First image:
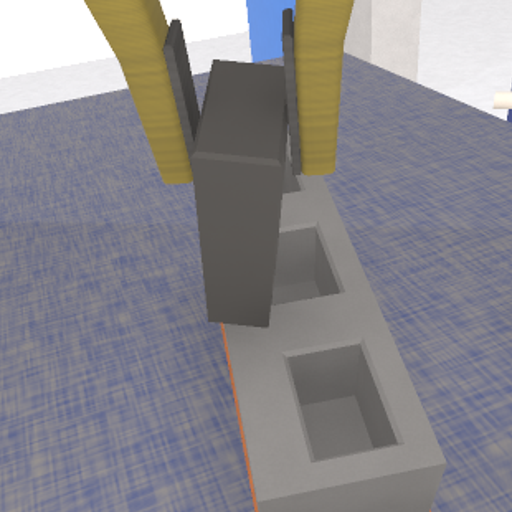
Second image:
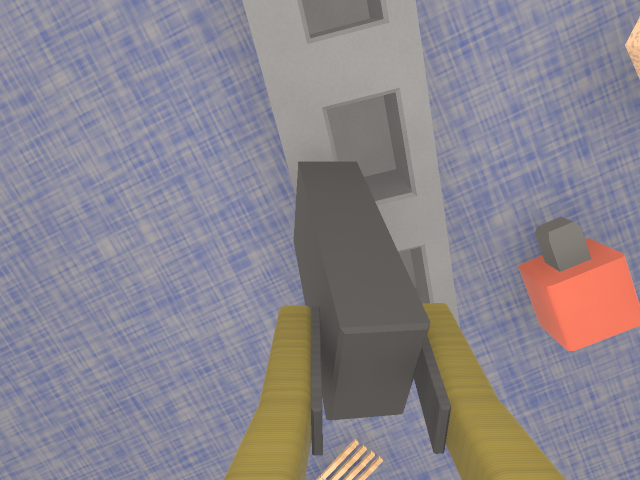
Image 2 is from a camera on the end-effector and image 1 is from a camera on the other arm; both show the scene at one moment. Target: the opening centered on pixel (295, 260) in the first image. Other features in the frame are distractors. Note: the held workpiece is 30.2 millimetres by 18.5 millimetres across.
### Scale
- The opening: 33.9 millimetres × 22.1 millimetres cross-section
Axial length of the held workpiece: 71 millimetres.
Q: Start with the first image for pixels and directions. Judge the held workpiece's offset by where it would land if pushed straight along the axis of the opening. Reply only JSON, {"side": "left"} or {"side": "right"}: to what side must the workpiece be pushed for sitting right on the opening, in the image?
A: {"side": "right"}
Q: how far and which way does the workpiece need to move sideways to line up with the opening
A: 17 mm right
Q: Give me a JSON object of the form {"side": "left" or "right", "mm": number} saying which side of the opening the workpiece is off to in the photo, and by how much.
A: {"side": "left", "mm": 17}
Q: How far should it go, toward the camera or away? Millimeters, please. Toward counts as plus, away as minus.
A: -13 mm
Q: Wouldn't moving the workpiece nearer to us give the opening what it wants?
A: No
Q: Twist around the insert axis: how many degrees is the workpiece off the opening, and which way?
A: 17°, clockwise
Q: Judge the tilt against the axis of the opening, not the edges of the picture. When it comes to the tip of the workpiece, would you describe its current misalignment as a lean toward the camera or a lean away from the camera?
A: Away
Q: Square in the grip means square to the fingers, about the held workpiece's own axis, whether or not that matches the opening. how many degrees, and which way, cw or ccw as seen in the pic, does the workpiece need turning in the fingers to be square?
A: 5° ccw
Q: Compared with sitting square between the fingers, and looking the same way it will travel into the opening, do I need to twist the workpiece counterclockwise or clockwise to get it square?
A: counterclockwise
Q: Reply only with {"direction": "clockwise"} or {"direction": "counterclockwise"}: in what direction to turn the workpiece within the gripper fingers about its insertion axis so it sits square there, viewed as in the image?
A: {"direction": "counterclockwise"}
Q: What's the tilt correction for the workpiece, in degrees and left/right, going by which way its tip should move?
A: 5° right
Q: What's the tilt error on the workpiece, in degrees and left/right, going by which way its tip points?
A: 5° left
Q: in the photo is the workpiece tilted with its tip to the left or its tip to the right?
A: left
